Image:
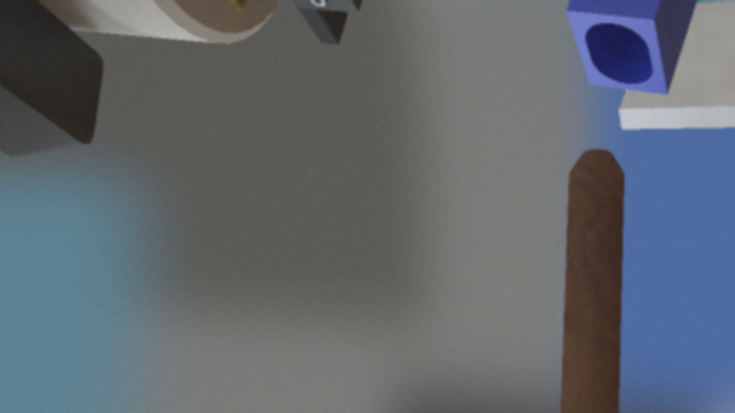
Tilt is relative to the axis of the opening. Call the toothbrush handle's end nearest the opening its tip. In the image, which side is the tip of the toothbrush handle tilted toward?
Left
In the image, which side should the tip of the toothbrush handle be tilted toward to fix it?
Right
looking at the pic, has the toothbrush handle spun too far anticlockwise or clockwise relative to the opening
clockwise
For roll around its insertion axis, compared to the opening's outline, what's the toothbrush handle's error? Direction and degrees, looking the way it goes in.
Clockwise 12°
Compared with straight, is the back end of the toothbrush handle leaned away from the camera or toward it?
Toward the camera
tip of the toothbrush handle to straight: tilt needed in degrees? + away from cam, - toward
-3°
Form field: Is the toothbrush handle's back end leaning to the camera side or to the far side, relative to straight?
The back end leans 3° to the camera side.
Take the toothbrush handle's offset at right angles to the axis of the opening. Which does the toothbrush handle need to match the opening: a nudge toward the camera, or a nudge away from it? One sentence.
It needs a nudge toward the camera.
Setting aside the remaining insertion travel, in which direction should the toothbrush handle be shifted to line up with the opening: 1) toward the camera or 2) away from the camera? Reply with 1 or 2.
1
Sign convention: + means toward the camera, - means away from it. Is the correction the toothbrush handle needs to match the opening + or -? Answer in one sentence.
The correction is +.
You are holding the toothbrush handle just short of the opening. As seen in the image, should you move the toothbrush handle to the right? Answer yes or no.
No
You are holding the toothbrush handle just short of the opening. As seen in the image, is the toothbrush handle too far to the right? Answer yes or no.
Yes
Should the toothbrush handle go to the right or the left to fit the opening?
It should go to the left.
